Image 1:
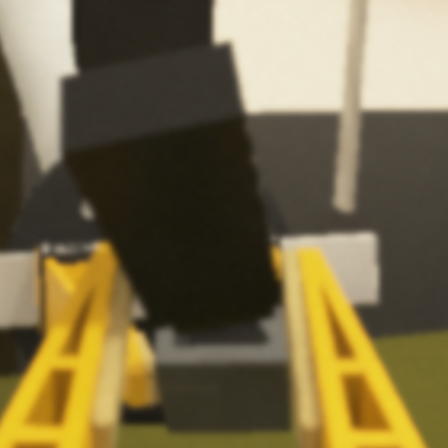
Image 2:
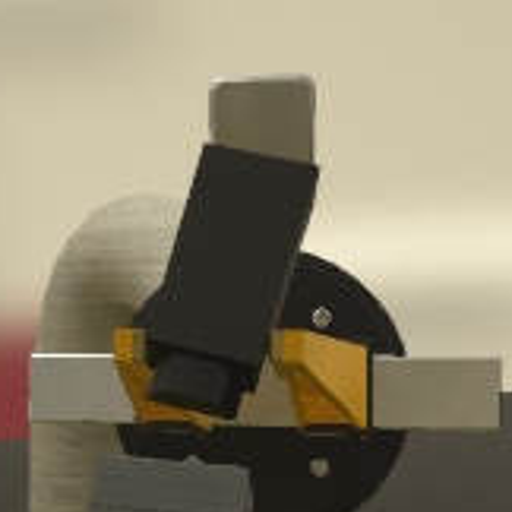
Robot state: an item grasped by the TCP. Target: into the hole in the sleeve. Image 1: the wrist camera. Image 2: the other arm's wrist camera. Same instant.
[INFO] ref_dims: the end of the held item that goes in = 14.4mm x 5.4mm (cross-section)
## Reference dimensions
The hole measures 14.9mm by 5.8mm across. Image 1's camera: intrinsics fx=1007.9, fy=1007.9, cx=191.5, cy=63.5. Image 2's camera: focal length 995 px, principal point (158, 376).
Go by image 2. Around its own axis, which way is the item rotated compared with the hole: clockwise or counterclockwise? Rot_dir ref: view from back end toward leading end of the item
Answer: counterclockwise
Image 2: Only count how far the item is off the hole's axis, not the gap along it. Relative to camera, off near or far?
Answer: Far
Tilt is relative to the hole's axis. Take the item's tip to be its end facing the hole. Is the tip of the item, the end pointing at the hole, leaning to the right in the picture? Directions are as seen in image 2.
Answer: No
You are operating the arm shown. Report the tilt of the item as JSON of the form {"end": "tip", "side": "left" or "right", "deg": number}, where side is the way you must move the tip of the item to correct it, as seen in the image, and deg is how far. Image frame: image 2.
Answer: {"end": "tip", "side": "right", "deg": 7}
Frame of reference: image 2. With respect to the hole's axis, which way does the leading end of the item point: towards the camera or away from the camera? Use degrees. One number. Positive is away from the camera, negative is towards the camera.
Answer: 1
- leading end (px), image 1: (223, 311)
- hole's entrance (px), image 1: (221, 328)
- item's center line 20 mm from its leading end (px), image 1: (194, 228)
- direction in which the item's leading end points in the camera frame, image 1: [0.20, 0.69, 0.69]
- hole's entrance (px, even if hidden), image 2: (178, 476)
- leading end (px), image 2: (189, 403)
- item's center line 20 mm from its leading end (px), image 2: (223, 295)
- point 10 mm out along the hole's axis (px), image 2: (188, 412)
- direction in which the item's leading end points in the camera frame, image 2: [-0.28, 0.86, -0.43]
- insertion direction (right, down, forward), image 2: [-0.16, 0.87, -0.46]
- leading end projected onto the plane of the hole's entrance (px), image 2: (175, 490)
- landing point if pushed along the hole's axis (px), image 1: (228, 362)
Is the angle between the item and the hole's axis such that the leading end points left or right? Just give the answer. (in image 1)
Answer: right
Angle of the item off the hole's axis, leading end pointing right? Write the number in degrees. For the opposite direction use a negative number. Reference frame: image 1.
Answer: 7
